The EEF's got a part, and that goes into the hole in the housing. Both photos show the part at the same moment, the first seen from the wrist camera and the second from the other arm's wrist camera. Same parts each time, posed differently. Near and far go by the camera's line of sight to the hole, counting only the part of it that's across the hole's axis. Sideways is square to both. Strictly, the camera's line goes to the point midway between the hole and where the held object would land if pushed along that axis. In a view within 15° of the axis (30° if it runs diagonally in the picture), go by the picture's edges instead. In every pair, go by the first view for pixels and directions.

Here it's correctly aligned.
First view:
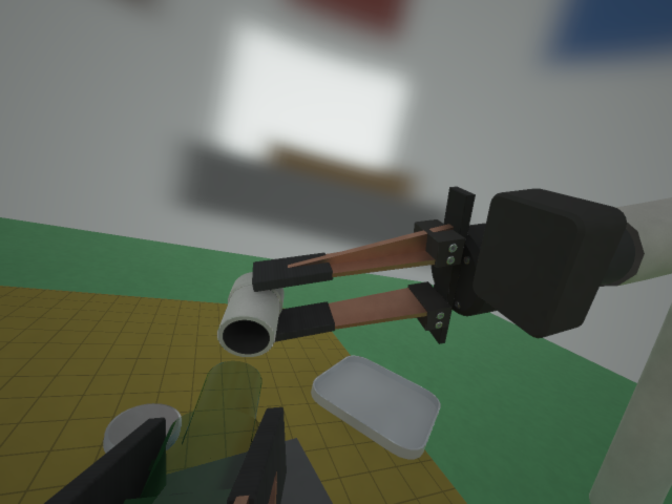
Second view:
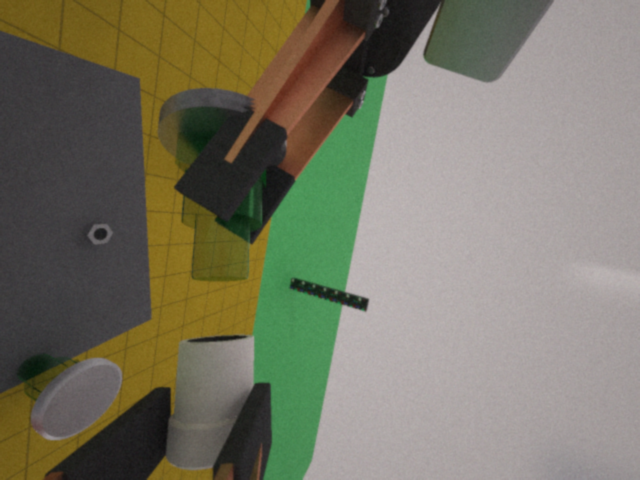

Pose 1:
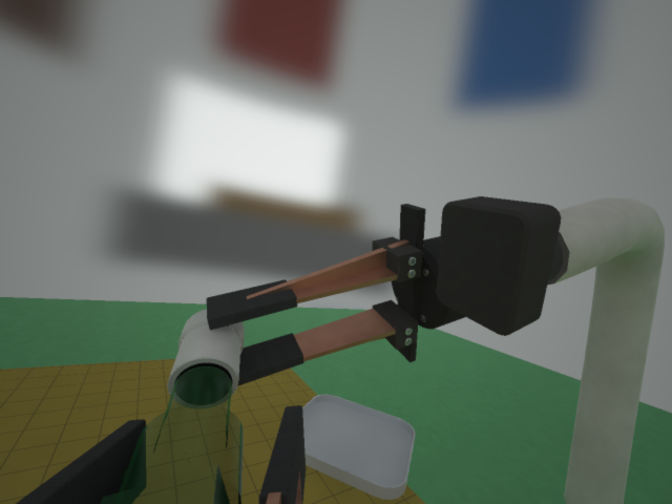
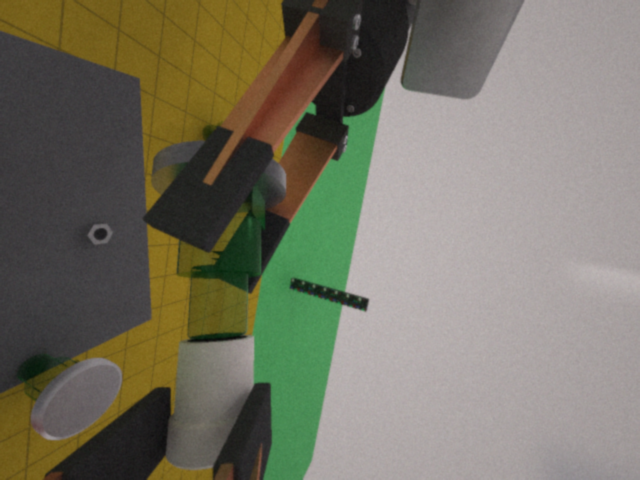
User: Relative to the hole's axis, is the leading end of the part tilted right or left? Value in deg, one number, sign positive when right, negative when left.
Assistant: 0

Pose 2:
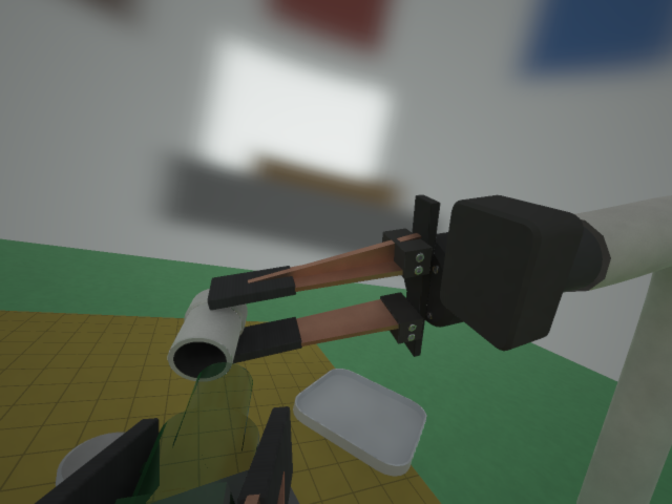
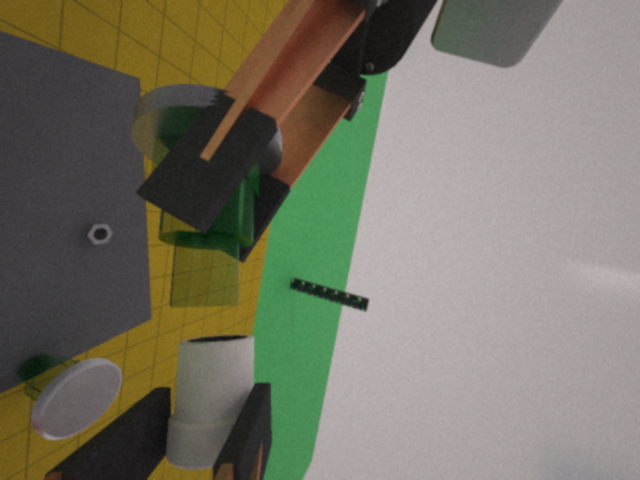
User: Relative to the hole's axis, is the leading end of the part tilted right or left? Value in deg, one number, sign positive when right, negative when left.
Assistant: 0

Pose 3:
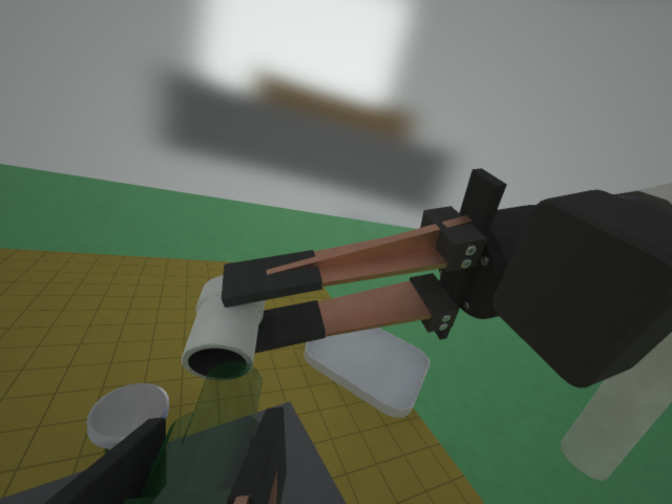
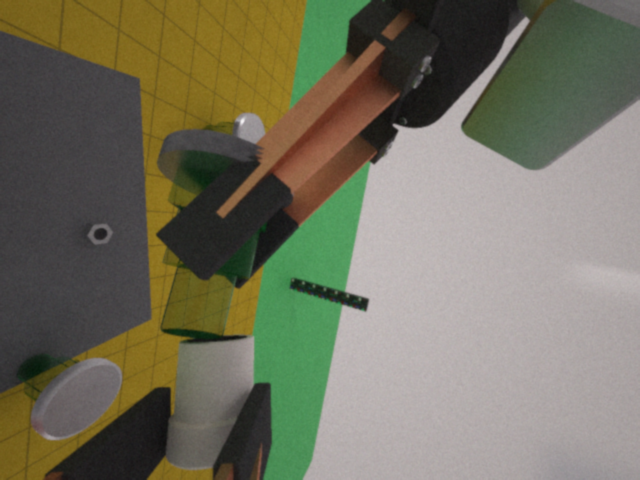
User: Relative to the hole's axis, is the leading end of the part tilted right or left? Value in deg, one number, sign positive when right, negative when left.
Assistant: 4

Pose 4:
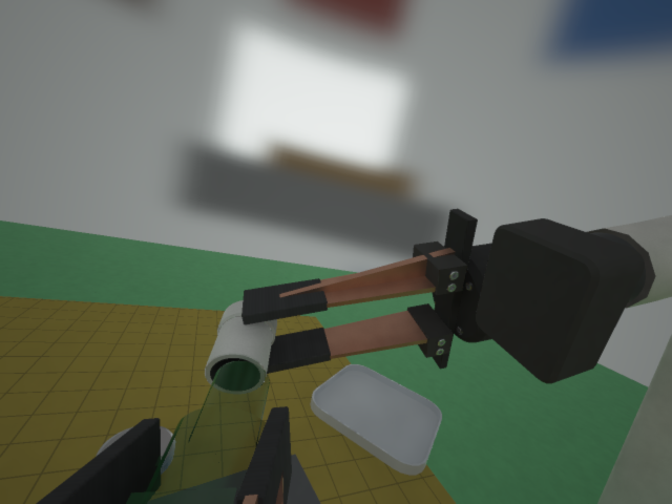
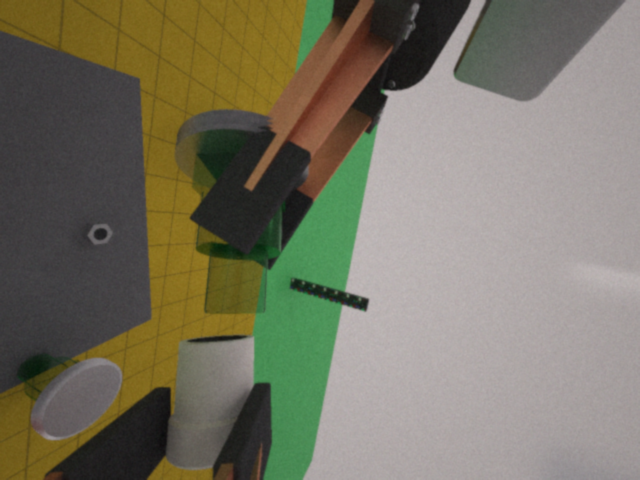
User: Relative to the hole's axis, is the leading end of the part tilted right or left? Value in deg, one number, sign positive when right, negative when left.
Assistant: 3

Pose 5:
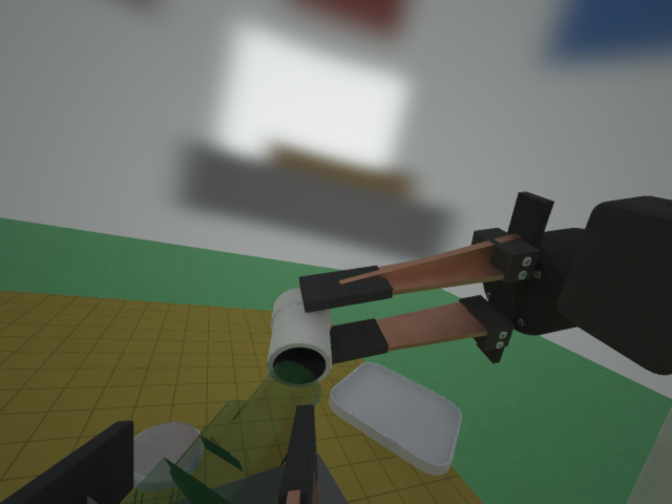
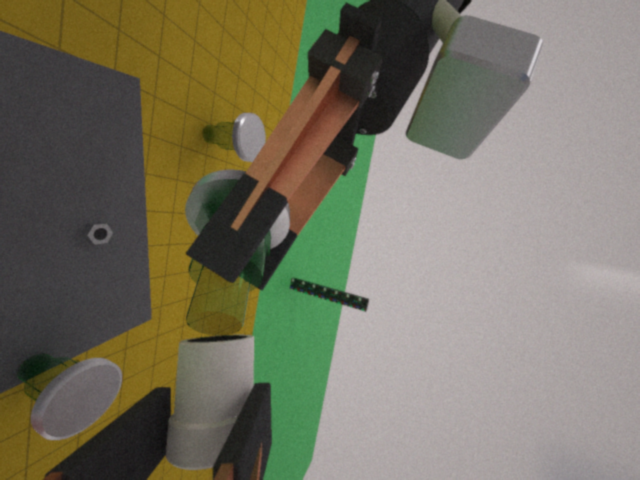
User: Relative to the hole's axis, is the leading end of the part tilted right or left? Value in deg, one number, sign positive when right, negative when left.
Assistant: 30
